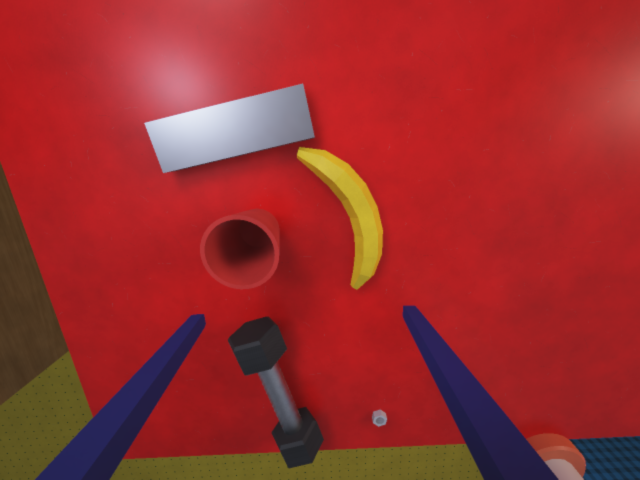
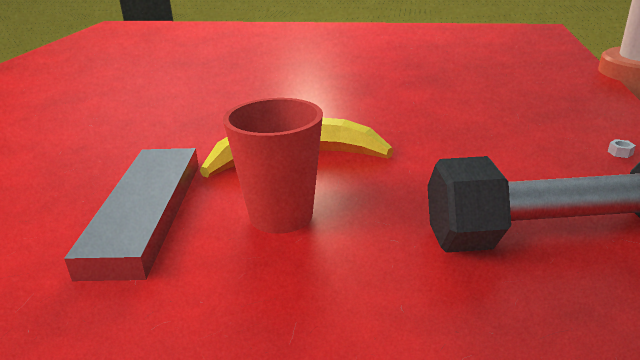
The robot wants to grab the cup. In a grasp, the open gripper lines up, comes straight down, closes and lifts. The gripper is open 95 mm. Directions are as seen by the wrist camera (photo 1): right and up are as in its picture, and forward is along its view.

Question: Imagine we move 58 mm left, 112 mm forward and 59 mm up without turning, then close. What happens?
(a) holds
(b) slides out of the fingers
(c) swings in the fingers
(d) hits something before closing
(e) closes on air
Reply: b

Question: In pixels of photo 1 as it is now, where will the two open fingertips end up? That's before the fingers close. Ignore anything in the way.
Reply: (189, 215) and (298, 210)

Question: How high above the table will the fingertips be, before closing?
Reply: 40 mm

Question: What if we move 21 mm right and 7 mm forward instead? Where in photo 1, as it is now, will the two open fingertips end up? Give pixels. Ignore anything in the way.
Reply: (252, 315) and (441, 307)

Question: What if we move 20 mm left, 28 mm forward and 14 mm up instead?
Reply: (189, 282) and (354, 275)
